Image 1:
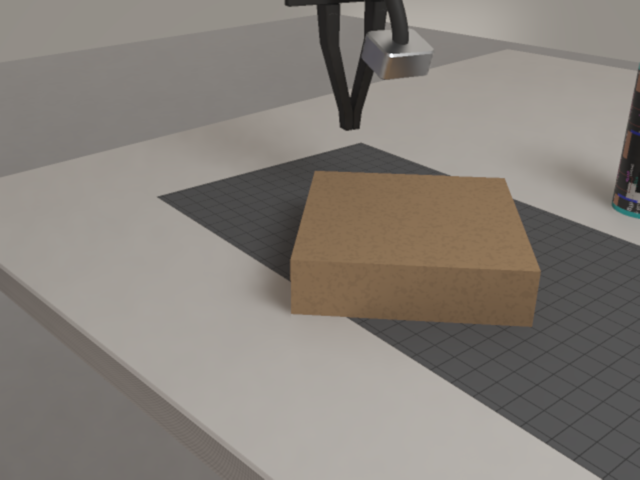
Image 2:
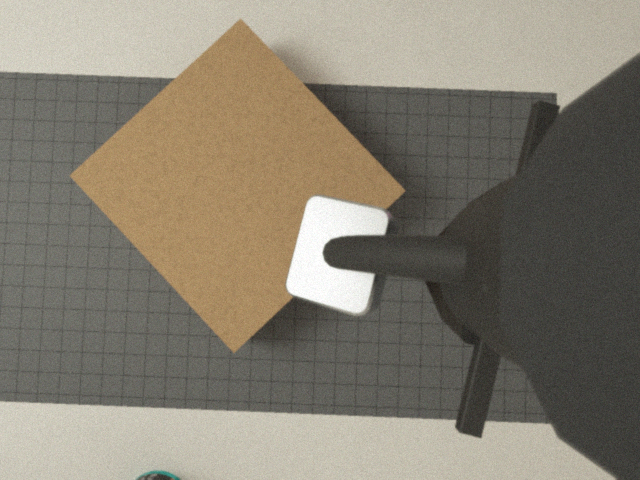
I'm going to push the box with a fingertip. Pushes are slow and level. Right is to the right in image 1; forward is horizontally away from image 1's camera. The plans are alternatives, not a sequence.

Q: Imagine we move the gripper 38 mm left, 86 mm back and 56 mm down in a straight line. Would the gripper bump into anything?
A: Yes.

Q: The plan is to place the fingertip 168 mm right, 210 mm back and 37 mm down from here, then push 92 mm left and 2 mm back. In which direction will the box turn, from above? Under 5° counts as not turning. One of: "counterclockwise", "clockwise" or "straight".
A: clockwise

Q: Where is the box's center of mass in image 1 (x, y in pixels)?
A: (409, 238)

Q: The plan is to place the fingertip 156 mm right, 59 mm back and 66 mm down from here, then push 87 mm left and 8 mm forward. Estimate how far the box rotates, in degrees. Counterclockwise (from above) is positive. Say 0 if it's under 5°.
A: 28

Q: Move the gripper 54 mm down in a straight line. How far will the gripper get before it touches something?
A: All the way

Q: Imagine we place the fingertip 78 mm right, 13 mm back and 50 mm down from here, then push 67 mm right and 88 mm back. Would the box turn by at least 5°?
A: Yes

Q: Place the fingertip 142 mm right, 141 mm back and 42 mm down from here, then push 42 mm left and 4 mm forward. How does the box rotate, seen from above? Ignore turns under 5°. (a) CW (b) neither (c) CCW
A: b

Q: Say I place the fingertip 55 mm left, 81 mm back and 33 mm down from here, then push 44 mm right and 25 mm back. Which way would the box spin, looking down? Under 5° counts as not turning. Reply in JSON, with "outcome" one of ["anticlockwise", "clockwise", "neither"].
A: {"outcome": "neither"}

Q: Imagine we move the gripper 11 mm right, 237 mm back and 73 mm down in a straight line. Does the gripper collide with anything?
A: Yes

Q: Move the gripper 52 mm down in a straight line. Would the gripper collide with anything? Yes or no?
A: No

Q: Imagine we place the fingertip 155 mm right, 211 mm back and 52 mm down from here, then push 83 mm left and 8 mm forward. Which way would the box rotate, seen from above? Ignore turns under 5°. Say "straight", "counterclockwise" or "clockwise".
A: clockwise

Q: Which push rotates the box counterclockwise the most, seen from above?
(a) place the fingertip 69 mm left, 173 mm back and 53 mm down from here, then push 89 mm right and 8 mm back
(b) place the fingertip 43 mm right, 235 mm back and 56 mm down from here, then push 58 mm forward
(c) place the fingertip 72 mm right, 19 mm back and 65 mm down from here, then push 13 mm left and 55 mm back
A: (a)
